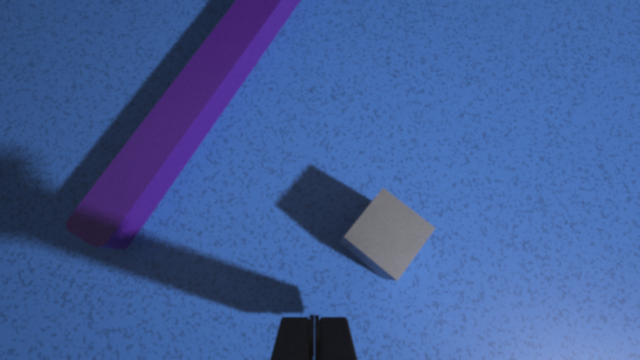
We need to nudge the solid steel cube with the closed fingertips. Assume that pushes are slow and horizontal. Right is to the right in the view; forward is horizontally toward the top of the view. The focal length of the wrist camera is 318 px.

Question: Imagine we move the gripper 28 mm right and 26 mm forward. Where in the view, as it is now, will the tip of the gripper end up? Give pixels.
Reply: (388, 252)

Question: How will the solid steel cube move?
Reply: It slides, and turns counterclockwise by about 40° (seen from above).

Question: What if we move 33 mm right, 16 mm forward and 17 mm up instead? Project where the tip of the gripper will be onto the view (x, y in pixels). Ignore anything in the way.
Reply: (417, 281)

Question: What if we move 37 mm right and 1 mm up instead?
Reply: (417, 327)
